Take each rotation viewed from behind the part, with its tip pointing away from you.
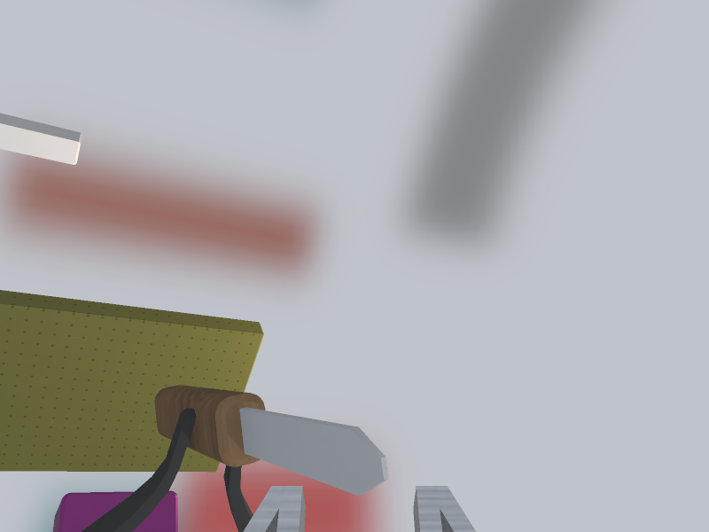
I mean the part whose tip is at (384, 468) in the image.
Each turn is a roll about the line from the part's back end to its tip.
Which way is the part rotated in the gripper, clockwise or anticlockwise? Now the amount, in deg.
13.5 degrees clockwise

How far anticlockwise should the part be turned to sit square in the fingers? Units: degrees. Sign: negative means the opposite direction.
+13.5
